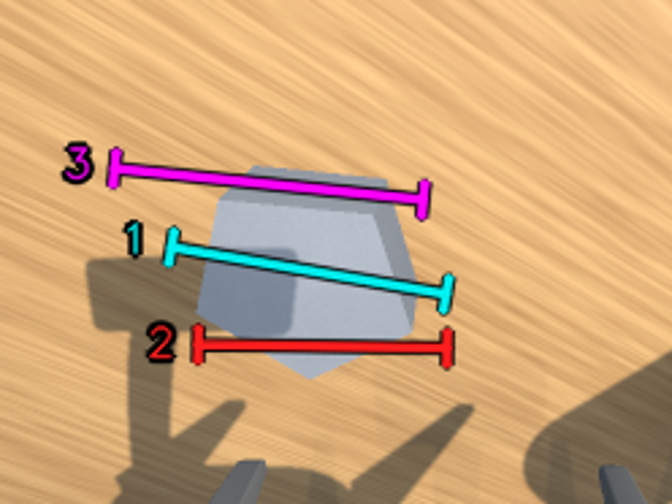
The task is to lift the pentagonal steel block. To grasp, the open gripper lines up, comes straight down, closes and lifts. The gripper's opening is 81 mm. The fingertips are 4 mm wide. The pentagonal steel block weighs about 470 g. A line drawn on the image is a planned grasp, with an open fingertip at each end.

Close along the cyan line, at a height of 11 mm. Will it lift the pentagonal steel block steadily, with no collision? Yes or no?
Yes
